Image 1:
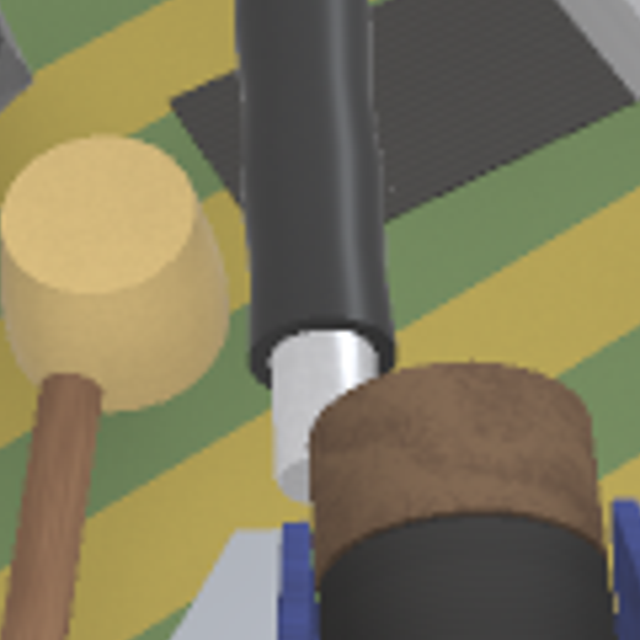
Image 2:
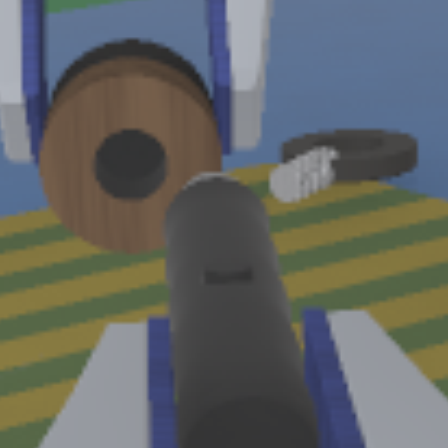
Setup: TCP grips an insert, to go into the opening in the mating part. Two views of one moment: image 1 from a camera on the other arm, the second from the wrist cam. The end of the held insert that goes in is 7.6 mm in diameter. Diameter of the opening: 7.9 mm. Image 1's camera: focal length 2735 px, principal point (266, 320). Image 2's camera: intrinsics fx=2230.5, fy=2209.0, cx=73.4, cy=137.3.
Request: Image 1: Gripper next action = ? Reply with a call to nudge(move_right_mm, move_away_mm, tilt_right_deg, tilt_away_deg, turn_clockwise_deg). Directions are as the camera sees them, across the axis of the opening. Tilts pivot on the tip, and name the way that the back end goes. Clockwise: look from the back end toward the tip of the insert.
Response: nudge(8.4, -4.9, 0, 0, 0)
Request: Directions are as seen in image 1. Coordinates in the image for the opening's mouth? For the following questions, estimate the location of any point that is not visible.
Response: (449, 437)
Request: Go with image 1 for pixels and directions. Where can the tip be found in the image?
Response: (330, 480)
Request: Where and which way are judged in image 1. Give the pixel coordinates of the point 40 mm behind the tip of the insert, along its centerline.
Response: (303, 36)
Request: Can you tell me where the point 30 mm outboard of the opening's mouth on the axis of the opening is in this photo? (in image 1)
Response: (419, 92)
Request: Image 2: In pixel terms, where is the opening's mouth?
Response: (130, 165)
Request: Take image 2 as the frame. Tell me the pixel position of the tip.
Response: (213, 205)
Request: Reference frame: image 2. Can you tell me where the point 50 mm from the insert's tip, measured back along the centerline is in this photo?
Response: (233, 345)
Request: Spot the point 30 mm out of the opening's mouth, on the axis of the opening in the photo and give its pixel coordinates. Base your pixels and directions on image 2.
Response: (130, 235)
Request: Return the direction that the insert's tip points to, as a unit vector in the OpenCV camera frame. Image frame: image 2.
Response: [0.03, -0.21, 0.98]
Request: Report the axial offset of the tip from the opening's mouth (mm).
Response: 0.1 mm
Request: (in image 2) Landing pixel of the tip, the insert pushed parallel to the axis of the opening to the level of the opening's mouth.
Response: (213, 205)
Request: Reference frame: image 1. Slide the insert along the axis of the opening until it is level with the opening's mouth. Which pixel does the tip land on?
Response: (330, 482)
